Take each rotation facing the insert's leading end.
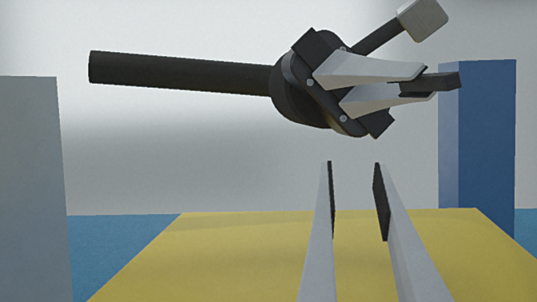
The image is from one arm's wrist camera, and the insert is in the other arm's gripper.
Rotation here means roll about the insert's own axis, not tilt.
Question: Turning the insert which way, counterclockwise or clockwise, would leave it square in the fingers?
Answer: counterclockwise
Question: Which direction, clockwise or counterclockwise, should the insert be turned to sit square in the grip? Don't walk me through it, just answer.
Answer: counterclockwise
